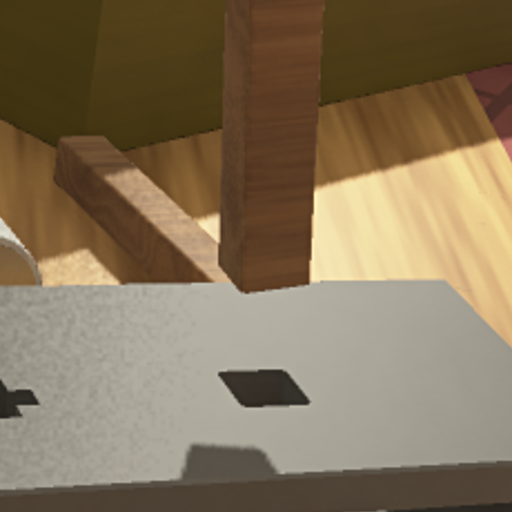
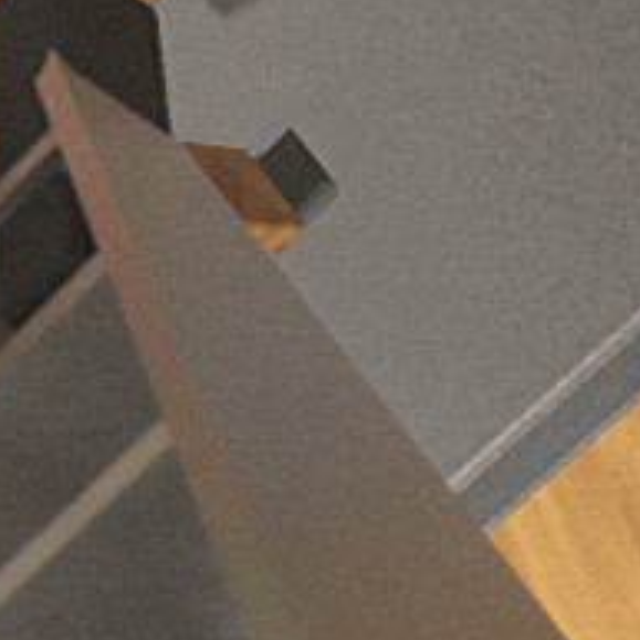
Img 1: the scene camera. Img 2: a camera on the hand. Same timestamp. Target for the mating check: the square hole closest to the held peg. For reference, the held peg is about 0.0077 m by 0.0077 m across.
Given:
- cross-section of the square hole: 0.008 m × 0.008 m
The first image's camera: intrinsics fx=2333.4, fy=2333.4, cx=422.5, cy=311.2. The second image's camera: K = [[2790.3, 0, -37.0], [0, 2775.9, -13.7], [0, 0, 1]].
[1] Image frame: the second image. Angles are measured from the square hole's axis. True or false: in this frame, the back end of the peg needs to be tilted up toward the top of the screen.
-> False
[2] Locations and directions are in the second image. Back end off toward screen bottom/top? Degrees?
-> Toward screen top, 4°
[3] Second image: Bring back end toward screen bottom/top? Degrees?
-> Toward screen bottom, 4°
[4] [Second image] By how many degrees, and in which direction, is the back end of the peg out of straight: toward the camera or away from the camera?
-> 6°, toward the camera
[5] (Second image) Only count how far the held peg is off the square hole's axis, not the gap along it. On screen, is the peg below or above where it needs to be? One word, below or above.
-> below
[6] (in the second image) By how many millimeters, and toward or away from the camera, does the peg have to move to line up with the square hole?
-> 2.5 mm away from the camera.
